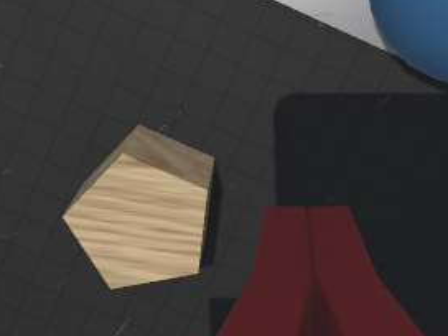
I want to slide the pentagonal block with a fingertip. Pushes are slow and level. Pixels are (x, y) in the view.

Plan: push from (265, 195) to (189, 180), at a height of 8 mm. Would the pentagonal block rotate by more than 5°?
Yes
